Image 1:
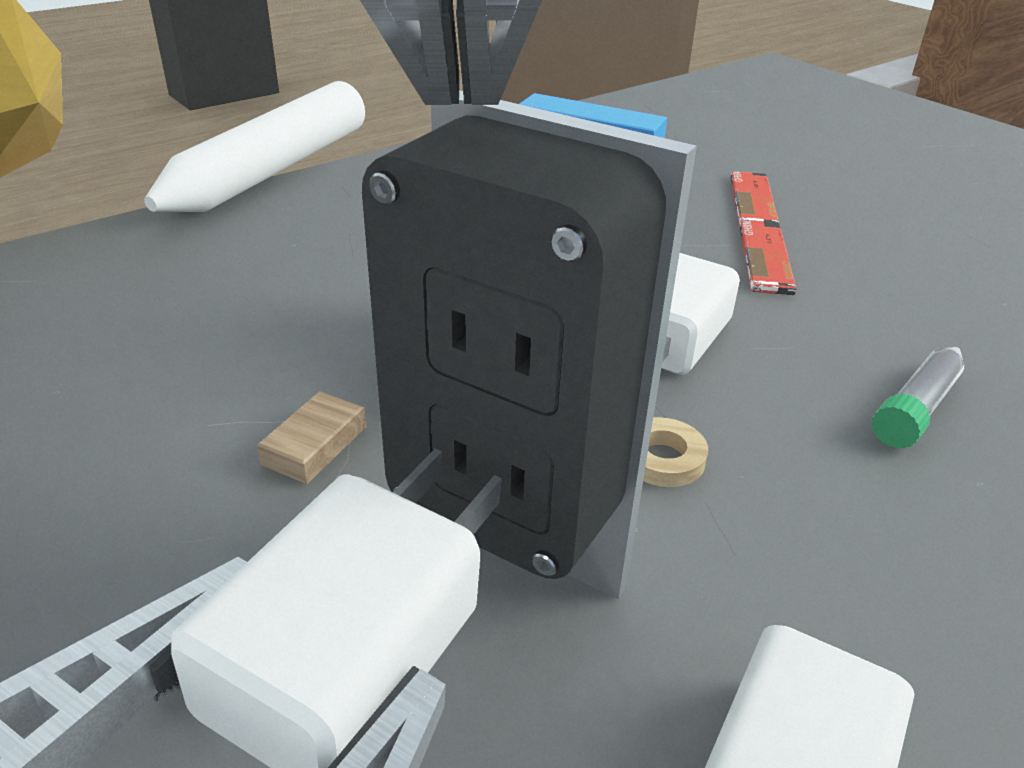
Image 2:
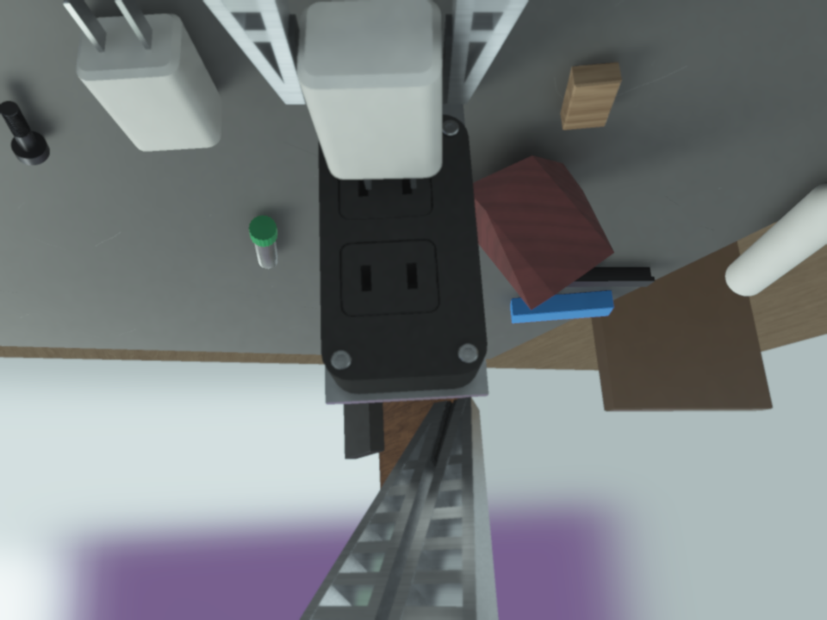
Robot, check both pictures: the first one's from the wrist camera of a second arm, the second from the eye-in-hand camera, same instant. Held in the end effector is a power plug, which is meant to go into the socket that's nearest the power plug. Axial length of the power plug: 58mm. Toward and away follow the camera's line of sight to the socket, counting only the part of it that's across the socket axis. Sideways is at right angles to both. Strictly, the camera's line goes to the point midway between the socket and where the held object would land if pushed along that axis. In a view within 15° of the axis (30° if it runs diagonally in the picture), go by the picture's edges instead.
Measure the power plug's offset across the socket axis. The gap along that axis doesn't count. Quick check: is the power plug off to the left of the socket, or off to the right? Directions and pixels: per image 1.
It's off to the left.

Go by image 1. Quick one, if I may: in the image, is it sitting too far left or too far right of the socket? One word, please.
left

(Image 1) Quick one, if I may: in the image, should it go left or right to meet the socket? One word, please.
right

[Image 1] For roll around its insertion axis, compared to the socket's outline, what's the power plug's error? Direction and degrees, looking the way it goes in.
Clockwise 3.1°

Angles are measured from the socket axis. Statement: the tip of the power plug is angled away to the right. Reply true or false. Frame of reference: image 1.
false
